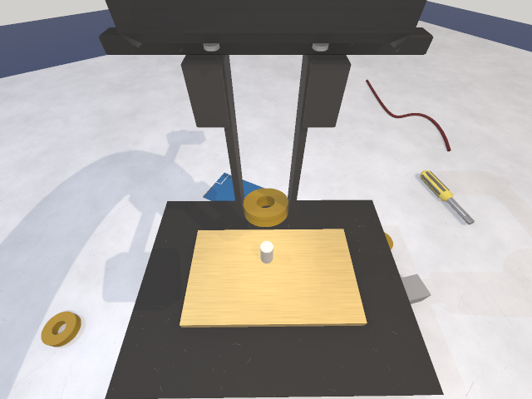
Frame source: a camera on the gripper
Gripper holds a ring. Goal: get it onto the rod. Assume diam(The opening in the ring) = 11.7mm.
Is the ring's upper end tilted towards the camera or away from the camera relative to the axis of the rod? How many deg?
away, 11 degrees
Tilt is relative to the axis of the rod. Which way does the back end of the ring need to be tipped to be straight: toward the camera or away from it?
The back end needs to be tipped toward the camera.
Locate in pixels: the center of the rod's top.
(266, 246)
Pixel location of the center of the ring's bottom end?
(266, 211)
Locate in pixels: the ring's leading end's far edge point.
(266, 197)
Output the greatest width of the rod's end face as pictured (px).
13 px
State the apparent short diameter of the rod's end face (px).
12 px
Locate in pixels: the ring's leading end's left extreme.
(244, 212)
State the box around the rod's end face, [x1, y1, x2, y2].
[260, 241, 273, 252]
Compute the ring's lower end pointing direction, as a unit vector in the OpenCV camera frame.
[0.05, 0.77, 0.64]
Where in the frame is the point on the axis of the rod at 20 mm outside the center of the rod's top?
(266, 233)
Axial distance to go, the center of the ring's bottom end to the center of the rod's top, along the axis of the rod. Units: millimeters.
47.4 mm
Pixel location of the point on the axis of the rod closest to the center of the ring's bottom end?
(267, 212)
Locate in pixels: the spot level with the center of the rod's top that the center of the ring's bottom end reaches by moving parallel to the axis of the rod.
(266, 246)
